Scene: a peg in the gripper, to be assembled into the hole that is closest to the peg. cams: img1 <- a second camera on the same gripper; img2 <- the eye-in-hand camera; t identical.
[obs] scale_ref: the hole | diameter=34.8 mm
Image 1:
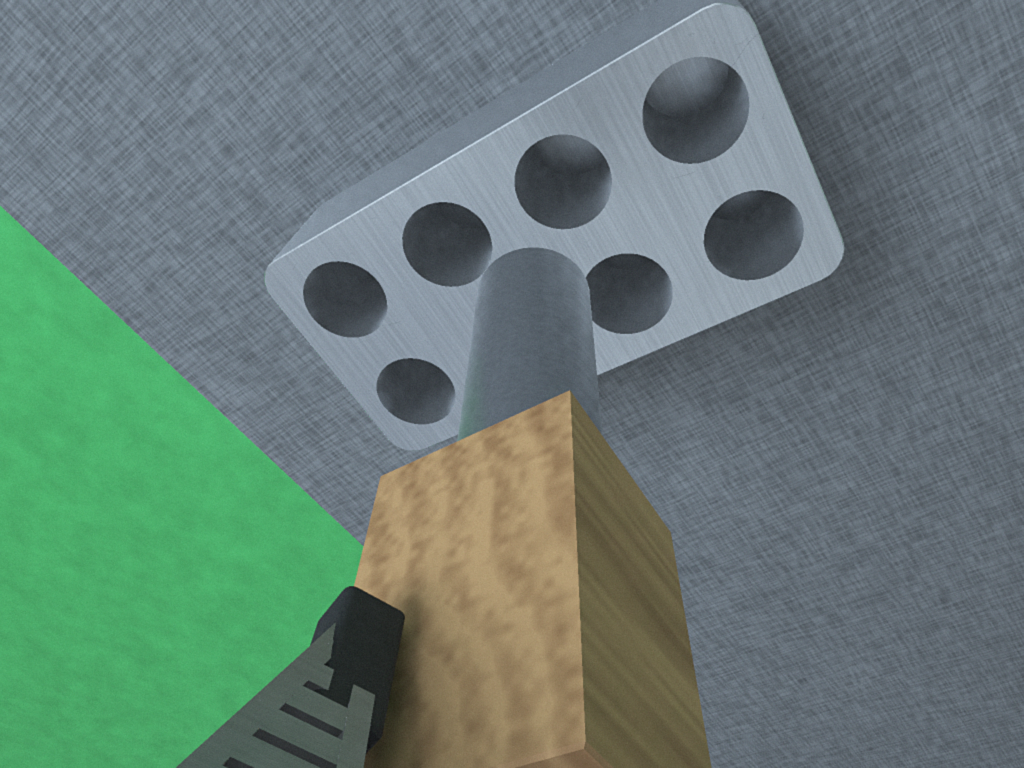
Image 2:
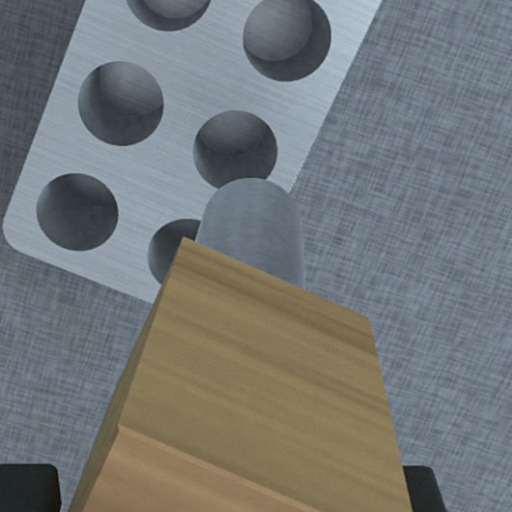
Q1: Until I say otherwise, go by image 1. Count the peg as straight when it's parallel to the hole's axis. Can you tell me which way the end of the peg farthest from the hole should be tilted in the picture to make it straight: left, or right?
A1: Left

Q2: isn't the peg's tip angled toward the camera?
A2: yes

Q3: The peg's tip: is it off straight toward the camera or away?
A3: Toward, by 2°.

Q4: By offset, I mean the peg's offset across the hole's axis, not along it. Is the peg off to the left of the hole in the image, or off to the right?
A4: It's off to the left.

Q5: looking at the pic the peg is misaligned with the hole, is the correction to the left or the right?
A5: to the right
